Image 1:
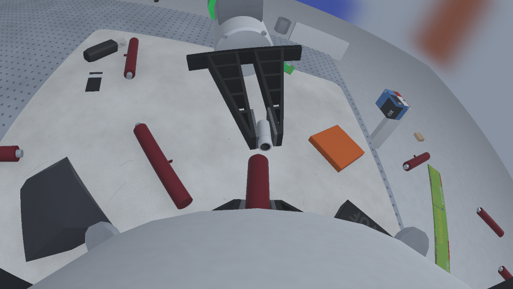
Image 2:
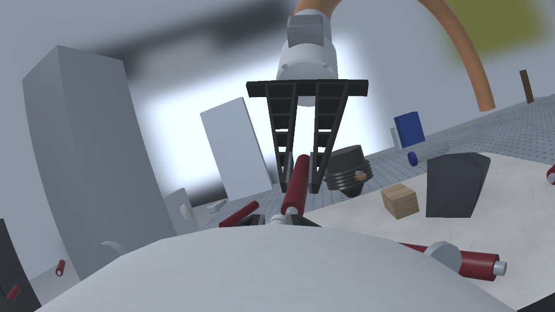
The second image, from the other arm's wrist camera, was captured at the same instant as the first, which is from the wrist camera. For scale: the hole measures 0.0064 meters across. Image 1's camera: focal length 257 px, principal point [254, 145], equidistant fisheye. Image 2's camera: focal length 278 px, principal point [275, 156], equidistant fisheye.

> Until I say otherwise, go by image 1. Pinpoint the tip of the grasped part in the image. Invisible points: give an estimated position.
[258, 157]

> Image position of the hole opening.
[265, 146]

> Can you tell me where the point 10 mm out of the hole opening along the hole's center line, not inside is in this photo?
[266, 158]

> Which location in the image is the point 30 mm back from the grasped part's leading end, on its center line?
[257, 192]

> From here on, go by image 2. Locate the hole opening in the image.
[279, 222]

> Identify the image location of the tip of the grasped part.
[290, 216]

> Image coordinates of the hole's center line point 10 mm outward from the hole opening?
[281, 214]

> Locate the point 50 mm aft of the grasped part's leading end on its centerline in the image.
[300, 177]

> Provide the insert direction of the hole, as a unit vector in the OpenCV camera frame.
[-0.13, 0.15, -0.98]

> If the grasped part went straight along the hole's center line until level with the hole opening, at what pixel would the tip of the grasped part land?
[289, 223]

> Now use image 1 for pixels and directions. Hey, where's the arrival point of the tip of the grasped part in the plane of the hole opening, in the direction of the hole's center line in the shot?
[257, 147]

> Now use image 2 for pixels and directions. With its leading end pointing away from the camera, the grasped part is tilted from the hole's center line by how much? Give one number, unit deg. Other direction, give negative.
11

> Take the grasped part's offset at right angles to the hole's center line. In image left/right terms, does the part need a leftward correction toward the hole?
Yes

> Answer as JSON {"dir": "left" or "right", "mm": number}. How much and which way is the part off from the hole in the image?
{"dir": "right", "mm": 4.7}
